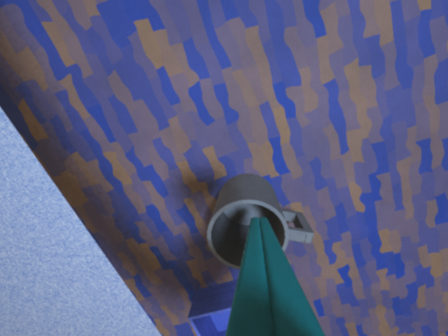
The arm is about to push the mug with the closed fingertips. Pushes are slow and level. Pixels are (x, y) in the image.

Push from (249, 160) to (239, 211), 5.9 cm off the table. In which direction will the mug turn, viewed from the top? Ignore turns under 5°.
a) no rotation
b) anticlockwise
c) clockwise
b

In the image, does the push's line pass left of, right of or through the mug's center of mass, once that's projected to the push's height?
Left of it

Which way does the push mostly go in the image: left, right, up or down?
down
